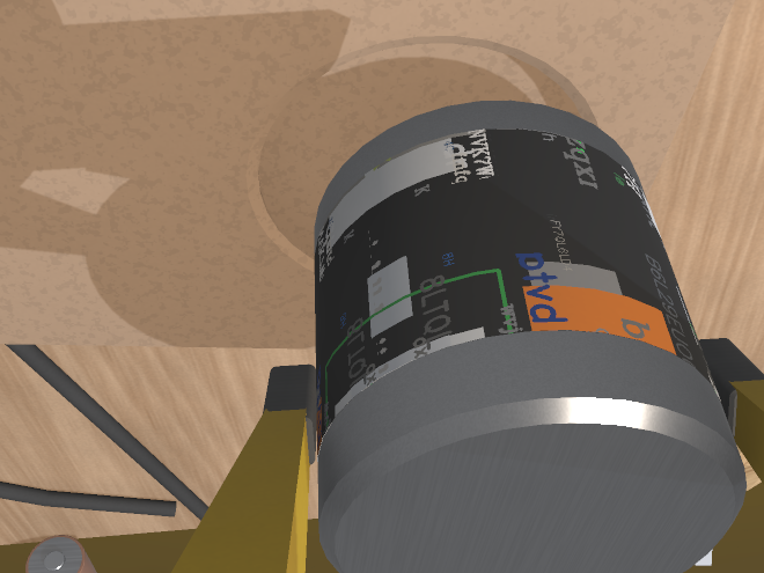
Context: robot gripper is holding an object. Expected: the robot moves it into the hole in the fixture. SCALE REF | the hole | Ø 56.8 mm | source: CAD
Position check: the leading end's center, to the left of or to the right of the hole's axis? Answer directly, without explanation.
right

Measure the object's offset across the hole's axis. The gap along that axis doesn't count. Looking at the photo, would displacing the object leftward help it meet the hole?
Yes

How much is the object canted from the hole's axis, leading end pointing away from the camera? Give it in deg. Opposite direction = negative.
3

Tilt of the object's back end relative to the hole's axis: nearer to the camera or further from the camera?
nearer

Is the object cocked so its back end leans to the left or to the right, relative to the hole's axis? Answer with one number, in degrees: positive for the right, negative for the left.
0

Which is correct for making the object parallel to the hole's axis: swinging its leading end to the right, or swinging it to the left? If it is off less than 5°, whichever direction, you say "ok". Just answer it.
ok

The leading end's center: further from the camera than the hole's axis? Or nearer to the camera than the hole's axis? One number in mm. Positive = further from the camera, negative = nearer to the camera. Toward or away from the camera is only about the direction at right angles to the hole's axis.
4.3

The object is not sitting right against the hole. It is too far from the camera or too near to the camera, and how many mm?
Too far from the camera, by 4.3 mm.

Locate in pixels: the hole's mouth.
(424, 182)

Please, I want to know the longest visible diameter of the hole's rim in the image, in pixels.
333

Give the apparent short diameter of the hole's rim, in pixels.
236

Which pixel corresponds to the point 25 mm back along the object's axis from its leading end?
(497, 339)

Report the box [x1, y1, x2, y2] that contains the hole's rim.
[259, 47, 588, 286]

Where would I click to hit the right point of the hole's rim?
(589, 156)

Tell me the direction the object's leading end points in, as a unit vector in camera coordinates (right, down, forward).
[-0.05, -0.72, 0.69]

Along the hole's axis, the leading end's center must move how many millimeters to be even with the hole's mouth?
7.7 mm

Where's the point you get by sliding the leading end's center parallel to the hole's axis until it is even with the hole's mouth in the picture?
(471, 192)
